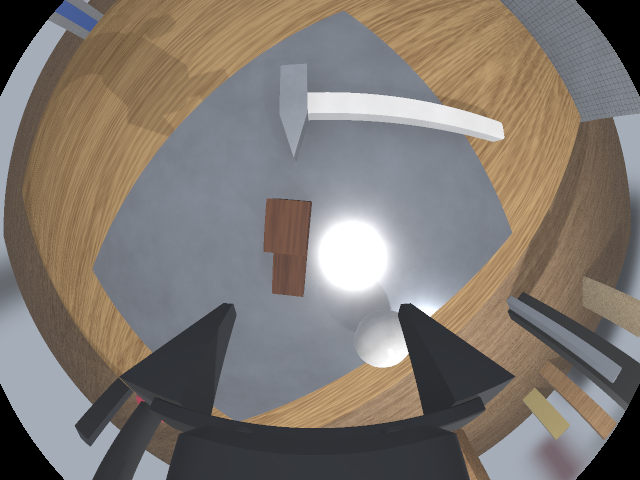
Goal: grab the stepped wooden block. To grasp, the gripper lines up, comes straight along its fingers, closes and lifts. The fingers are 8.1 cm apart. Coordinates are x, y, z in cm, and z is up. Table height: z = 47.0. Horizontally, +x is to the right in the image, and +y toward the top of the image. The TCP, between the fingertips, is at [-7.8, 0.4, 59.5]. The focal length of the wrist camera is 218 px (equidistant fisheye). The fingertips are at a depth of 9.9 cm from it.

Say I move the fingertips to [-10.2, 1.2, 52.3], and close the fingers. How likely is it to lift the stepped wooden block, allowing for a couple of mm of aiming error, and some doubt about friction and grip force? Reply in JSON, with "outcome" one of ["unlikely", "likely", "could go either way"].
{"outcome": "unlikely"}
